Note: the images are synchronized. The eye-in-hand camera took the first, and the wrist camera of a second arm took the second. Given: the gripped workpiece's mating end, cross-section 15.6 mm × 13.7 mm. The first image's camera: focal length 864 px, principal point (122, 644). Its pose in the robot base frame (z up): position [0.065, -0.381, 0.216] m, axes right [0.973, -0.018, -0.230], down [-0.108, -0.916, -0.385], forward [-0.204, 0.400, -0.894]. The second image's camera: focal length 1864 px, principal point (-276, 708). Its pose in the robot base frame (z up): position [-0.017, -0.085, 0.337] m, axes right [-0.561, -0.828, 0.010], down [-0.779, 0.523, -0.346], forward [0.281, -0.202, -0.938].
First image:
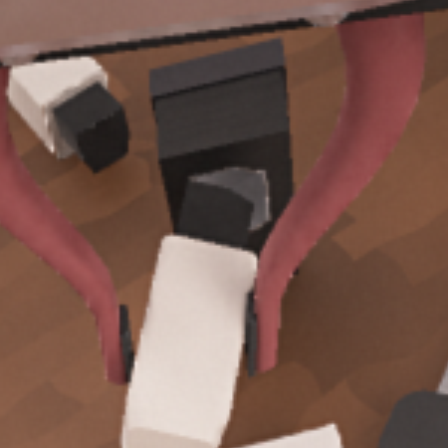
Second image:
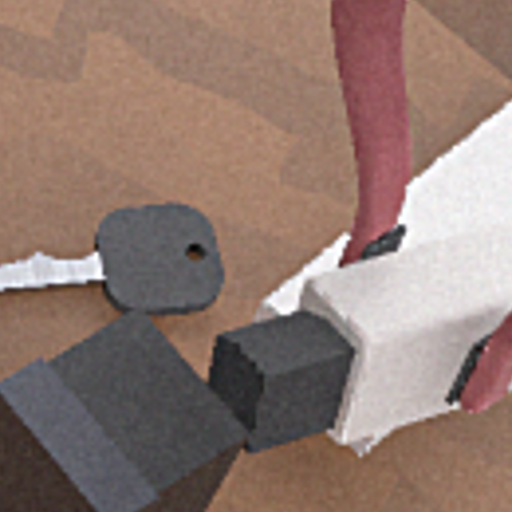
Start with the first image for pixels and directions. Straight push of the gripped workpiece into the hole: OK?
Not yet. Swing the gripped workpiece's tail end 13° to the right and 5° toward the viewer, pivoting on its tip. Twist it 18° anticlockwise, as seen from its tail end. Move the gripped workpiece 3.4 mm to the right and 4.6 mm away from the viewer. Then push it straight in.
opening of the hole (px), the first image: (231, 204)
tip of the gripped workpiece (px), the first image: (215, 215)
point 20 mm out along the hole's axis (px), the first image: (238, 275)
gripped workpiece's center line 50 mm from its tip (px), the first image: (171, 431)
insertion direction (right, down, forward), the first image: [-0.02, -0.92, 0.40]
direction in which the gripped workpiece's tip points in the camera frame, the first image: [0.19, -0.94, 0.28]
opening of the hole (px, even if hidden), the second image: (171, 415)
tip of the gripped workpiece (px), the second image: (232, 389)
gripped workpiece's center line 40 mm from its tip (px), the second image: (457, 321)
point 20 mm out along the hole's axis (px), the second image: (271, 352)
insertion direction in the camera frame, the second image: [-0.83, 0.52, -0.20]
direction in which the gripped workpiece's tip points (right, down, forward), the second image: [-0.93, 0.30, -0.20]
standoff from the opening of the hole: 7.9 mm
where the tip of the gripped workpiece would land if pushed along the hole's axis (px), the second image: (192, 415)
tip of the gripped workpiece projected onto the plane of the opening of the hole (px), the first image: (213, 188)
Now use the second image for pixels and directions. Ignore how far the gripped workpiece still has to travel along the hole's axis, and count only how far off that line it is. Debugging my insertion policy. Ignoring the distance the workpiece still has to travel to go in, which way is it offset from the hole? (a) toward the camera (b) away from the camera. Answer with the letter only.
a
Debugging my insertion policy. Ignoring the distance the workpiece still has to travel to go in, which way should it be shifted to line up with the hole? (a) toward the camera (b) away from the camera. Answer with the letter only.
b
